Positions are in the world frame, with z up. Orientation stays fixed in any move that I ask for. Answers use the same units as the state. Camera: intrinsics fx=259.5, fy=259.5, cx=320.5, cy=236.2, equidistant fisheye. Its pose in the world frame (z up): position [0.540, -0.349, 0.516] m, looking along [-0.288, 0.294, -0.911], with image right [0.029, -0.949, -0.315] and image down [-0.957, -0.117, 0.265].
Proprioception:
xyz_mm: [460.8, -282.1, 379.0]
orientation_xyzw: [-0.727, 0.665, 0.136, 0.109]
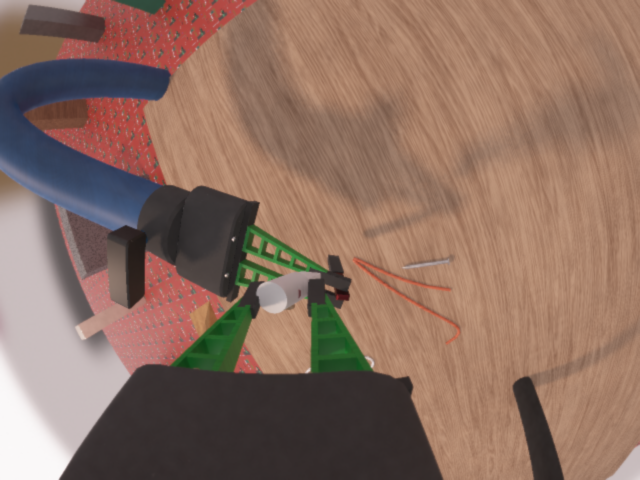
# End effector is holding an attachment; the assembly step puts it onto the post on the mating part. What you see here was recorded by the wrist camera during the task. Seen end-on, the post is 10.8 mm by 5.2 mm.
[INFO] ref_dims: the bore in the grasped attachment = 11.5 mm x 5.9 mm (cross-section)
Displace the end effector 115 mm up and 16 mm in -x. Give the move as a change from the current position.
[-16.0, 0.0, 115.0]
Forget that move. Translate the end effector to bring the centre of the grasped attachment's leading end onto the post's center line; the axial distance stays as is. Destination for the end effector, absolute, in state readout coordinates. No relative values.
[441.0, -307.5, 371.4]
